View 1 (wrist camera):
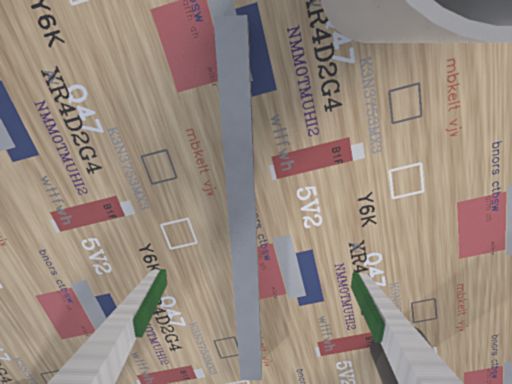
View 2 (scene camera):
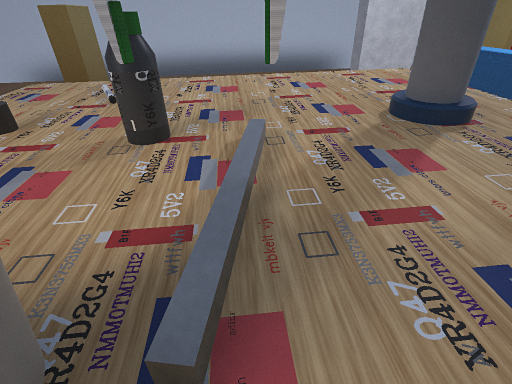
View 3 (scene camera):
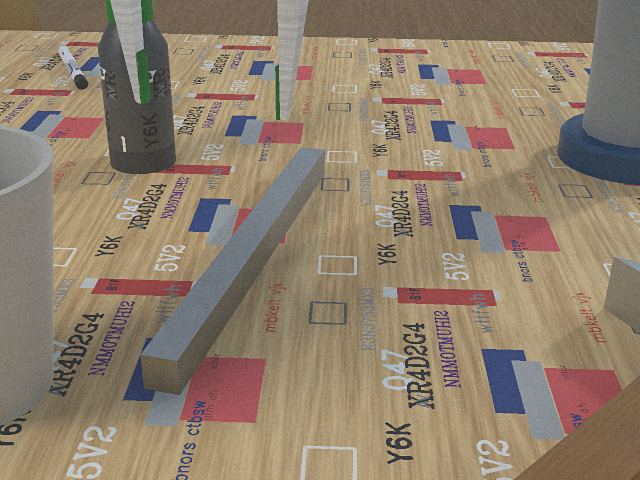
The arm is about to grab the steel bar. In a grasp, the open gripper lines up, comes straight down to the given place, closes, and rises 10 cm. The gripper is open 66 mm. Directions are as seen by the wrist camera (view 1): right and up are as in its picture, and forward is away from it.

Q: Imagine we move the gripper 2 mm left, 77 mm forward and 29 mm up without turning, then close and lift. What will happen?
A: It's held firmly, and lifts cleanly.

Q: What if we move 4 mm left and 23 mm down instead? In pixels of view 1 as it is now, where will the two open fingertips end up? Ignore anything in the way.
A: (157, 339) and (340, 342)

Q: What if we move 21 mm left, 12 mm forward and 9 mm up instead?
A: (123, 243) and (287, 246)

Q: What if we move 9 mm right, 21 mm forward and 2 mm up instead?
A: (203, 256) and (357, 259)

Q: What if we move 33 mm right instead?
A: (257, 276) and (442, 279)

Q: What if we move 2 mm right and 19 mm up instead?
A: (172, 222) and (355, 224)

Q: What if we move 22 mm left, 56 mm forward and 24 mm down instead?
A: (158, 290) and (278, 292)
